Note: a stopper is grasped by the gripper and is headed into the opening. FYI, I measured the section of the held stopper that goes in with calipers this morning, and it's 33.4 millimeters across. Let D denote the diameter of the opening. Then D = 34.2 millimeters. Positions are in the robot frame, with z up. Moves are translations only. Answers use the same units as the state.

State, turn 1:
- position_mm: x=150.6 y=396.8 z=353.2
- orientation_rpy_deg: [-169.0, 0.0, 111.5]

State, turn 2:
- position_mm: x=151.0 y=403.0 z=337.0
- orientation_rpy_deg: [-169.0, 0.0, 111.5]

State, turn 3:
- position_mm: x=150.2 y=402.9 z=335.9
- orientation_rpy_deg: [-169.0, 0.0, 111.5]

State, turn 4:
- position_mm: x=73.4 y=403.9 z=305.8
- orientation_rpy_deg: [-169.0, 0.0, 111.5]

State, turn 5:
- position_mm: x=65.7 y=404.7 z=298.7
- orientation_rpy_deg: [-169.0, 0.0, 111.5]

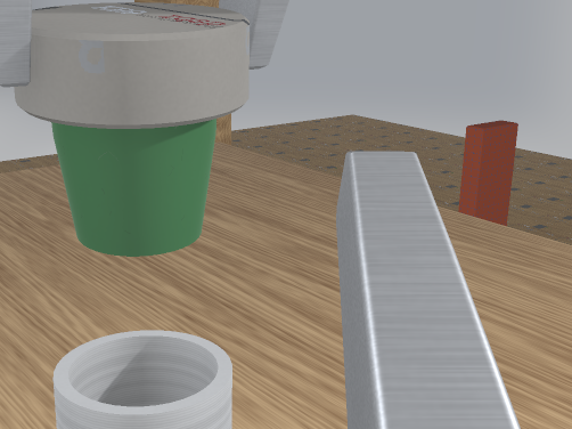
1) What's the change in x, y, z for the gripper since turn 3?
x=-84.5 y=1.8 z=-37.2
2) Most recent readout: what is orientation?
[-169.0, 0.0, 111.5]
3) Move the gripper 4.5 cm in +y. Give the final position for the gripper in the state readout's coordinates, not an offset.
x=65.7 y=449.7 z=298.7
